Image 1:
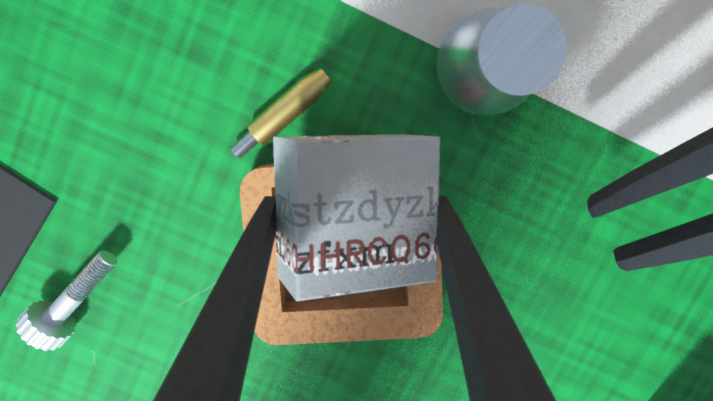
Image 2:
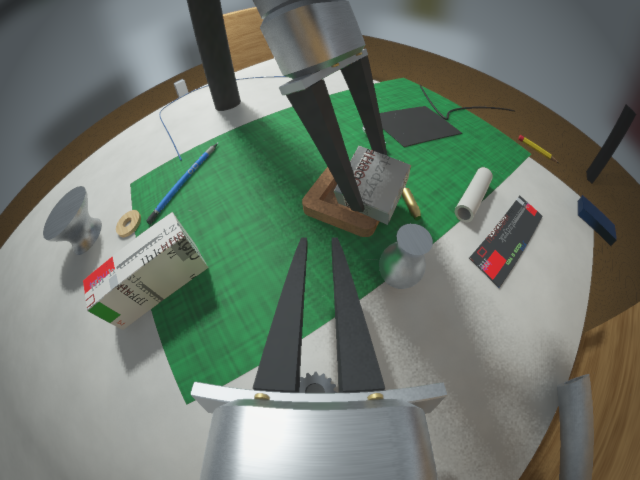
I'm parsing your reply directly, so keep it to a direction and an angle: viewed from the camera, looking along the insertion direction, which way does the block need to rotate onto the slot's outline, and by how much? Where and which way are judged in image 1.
counterclockwise 3°
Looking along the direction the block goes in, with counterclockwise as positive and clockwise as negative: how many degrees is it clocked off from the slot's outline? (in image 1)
-3°
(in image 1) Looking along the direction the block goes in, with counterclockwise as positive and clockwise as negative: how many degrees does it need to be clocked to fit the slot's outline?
3°
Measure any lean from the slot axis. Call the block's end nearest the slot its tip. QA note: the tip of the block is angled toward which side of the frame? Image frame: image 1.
Left
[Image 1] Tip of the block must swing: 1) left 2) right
2
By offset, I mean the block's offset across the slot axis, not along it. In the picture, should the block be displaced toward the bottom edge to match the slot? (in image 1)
Yes
